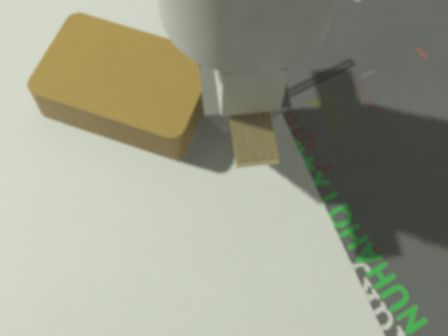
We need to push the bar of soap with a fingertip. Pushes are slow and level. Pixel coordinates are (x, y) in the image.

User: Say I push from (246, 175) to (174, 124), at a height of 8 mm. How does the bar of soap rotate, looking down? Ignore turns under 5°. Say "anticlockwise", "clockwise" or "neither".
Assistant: neither

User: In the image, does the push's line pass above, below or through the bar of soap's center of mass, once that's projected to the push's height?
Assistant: Through it
